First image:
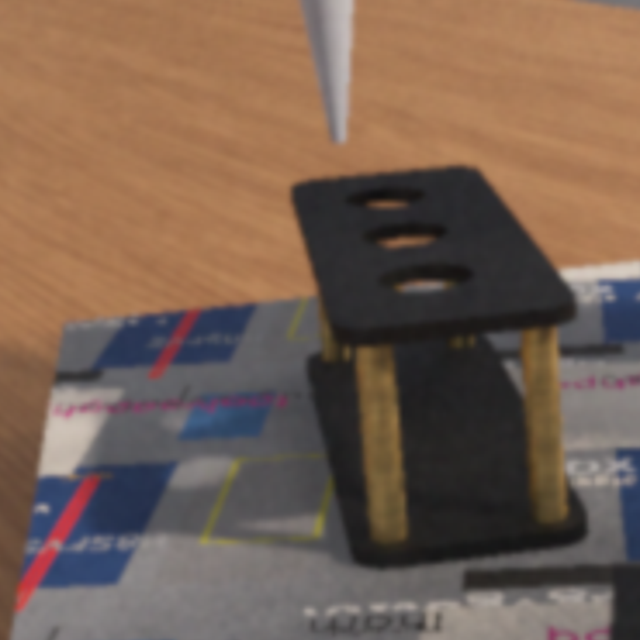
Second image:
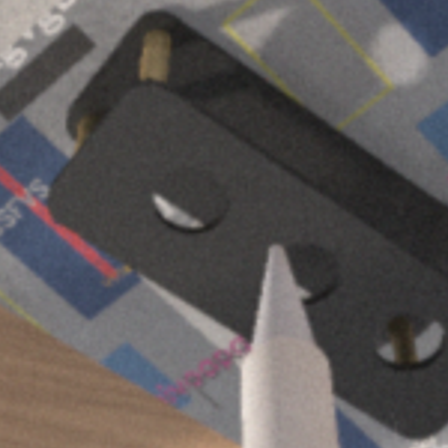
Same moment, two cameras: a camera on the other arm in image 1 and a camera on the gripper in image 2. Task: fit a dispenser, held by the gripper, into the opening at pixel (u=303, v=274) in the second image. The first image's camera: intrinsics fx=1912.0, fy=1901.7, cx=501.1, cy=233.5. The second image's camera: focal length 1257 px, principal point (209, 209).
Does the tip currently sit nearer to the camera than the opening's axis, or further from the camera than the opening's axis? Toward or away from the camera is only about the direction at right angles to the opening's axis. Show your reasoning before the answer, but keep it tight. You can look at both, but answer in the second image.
The second image: tip at (276, 249), opening at (303, 274)
The first image: tip at (338, 141), opening at (404, 233)
Let g be the gap along the axis, d the offset away from the second image's camera, and s the offset to the right in the second image
s ≈ -4.3 mm
In the second image it looks -4.6 mm out along the axis: 0.55 g + 0.83 d + 0.01 s = -4.6
In the first image it looks 14.2 mm out along the axis: 0.97 g + 0.19 d + 0.16 s = 14.2
Solving: g = 18.9 mm, d = -18.0 mm
Final answer: nearer
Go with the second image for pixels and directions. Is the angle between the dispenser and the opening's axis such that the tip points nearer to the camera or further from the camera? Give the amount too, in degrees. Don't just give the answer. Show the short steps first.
Tip at (276, 249)
30 mm back along its center line: (284, 359)
If it were straight, that would be at (284, 359)
The difference has a component of 0.0 px further from the camera
At about 5.53 px/mm, that's 0.0 / 5.53 = 0.0 mm
Its rear end leans asin(0.0 / 30) = 0° that way
Final answer: 0 degrees
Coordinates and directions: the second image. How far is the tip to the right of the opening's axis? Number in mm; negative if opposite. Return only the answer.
-4.3
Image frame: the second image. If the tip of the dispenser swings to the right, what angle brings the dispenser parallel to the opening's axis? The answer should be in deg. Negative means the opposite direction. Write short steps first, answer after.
Tip at (276, 249)
30 mm back along its center line: (284, 359)
If it were straight, that would be at (284, 359)
The difference has a component of 0.0 px to the left
At about 6.89 px/mm, that's 0.0 / 6.89 = 0.0 mm
Its rear end leans asin(0.0 / 30) = 0° that way
Final answer: 0
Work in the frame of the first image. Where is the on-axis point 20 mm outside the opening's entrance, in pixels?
(394, 108)
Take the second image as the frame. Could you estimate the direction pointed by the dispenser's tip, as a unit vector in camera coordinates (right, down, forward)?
[0.01, -0.50, 0.86]
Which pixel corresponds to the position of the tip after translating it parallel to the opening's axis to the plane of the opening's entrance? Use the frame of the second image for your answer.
(273, 193)
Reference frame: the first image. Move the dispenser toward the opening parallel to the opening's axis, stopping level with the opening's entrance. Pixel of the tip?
(348, 265)
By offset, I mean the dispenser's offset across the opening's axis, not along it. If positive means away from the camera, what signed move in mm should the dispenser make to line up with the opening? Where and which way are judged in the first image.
+16.1 mm
